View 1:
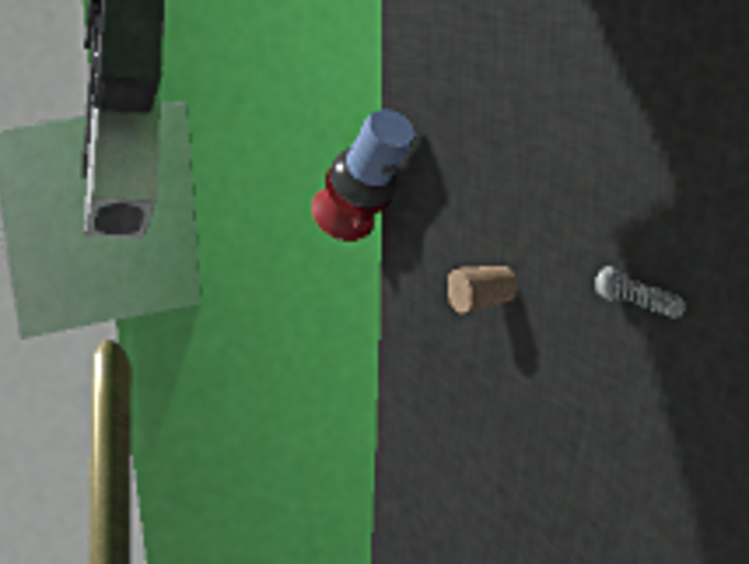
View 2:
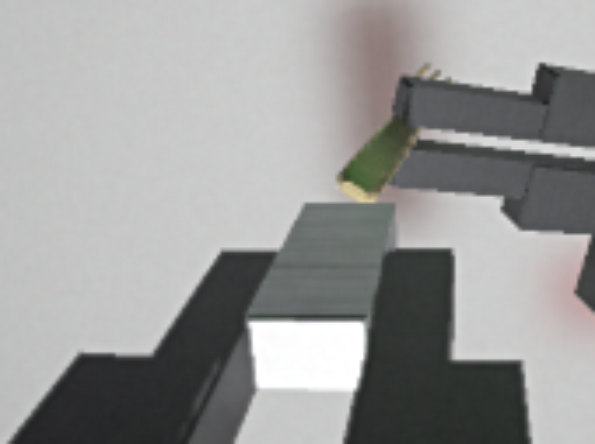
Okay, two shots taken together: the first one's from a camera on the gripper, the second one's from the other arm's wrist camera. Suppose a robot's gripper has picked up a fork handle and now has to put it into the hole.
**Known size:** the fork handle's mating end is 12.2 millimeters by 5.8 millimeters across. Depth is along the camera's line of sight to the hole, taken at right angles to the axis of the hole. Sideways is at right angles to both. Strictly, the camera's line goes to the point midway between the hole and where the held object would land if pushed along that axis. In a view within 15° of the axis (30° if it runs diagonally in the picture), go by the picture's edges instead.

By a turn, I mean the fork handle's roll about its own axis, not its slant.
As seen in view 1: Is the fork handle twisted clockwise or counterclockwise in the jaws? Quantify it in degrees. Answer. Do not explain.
Counterclockwise, 19°

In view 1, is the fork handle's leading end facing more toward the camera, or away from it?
Away

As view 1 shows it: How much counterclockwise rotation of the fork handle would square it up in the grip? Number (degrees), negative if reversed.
-19
